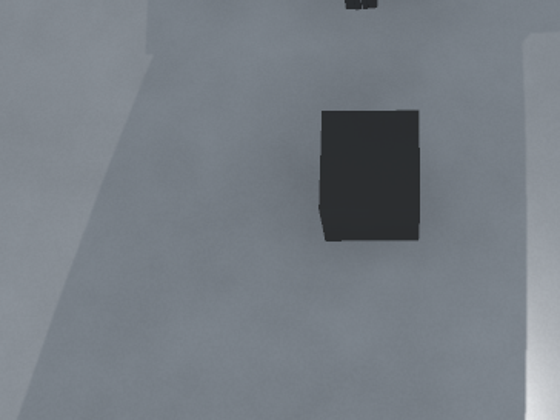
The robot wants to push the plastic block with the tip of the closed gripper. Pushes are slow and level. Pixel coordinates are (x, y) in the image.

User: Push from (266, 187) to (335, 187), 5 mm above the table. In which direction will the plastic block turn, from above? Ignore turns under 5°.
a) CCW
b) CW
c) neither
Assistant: c
